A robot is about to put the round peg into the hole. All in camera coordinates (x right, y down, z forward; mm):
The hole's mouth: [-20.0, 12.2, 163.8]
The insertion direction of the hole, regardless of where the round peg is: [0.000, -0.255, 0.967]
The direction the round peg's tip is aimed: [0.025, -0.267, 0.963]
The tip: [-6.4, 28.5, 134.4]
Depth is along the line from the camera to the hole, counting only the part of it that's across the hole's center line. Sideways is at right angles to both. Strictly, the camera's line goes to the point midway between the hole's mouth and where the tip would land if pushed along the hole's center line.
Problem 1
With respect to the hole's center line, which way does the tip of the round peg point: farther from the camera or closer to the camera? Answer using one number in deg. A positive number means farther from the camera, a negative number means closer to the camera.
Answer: -1
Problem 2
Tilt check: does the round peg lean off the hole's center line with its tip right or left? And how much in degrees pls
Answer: Right, 1 deg
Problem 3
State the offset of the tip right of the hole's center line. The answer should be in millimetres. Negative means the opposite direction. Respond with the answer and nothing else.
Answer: 15.2
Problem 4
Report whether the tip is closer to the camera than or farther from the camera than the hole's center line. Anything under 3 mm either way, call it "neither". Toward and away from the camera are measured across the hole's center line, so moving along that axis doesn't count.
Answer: Farther
